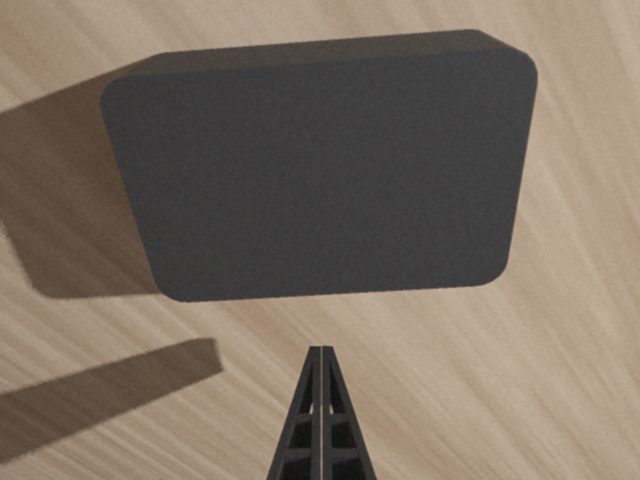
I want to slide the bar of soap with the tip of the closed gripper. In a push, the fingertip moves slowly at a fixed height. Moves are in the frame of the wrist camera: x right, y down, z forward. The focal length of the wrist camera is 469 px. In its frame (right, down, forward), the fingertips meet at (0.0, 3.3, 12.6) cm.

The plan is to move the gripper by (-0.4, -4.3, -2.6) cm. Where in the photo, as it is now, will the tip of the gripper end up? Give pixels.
(301, 196)

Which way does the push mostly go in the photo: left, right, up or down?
up

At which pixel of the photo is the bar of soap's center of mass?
(322, 172)

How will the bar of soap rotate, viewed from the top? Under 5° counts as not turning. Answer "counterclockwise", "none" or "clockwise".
clockwise

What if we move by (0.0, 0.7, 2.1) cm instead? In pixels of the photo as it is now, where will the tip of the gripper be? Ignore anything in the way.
(321, 368)
